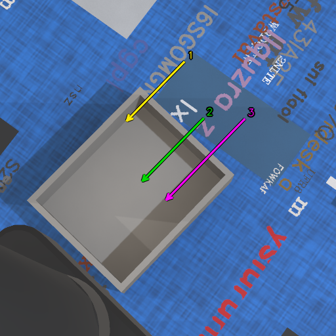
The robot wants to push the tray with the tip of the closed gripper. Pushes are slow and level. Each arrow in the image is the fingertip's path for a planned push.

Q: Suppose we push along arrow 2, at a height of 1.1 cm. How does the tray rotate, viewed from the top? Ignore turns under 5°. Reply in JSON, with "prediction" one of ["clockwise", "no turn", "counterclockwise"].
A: {"prediction": "no turn"}
